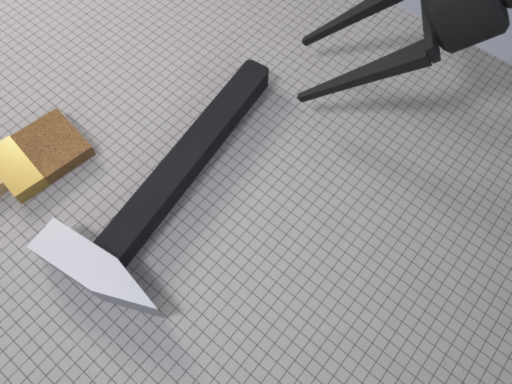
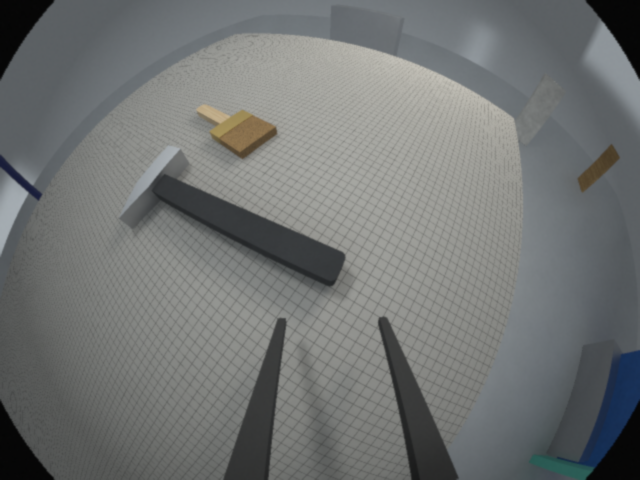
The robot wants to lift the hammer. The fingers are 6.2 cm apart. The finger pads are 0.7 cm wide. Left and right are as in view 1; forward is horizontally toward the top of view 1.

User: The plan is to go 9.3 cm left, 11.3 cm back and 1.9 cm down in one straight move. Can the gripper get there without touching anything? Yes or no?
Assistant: No
